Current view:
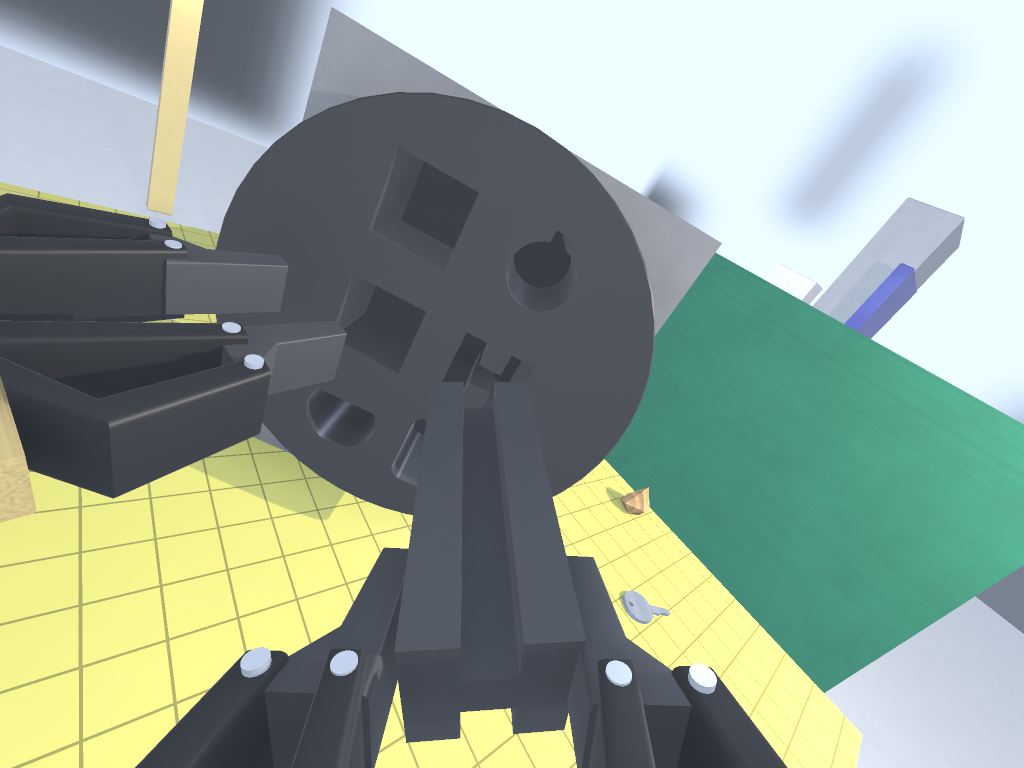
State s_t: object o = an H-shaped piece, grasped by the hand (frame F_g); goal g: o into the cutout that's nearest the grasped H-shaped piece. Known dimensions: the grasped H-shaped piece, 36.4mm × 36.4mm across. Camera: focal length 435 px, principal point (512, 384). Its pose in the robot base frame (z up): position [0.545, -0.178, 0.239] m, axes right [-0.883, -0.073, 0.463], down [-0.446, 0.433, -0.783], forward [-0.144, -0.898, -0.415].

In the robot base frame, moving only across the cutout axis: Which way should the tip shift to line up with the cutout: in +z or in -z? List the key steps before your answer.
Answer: Move right ≈ -2.5 mm, along [-0.98, 0.00, 0.20]
Move away from the camera ≈ 1.6 mm, along [-0.20, 0.00, -0.98]
z: -2.5 × 0.2 + 1.6 × -0.98 = -2.1 mm
=> -z
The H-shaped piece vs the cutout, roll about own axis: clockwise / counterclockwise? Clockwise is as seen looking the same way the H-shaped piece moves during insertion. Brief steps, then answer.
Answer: Across its tip, its midline runs from (433, 420) to (522, 420)
Matched to the cutout, that would run from (436, 405) to (517, 435)
So it's rolled about 24° counterclockwise
=> counterclockwise
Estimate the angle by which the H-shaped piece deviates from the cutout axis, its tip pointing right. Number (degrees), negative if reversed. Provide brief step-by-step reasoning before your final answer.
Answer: Tip at (478, 420)
50 mm back along its center line: (481, 512)
If it were straight, that would be at (455, 503)
The difference has a component of 28.4 px right
At about 3.23 px/mm, that's 28.4 / 3.23 = 8.8 mm
Its rear end leans asin(8.8 / 50) = 10° that way, so its tip points left
=> -10
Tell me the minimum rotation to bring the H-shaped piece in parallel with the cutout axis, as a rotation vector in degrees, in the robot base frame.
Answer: [-1, 0, -10]
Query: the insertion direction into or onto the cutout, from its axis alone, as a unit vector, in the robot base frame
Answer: [0.00, -1.00, 0.00]
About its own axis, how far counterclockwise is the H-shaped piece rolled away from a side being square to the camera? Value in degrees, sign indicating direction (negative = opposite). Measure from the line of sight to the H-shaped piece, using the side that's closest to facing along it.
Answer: -3
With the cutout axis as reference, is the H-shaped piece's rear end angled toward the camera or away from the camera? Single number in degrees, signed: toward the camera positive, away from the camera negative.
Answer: -1
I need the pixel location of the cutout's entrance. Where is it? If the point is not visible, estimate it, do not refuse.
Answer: (484, 380)
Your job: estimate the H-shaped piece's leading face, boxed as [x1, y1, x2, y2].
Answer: [432, 381, 525, 455]
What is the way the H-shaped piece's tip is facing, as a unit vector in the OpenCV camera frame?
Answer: [-0.09, -0.50, 0.86]
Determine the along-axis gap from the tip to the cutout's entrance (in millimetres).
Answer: 40.5 mm
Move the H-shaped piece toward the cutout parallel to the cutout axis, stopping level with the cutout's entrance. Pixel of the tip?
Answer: (489, 378)
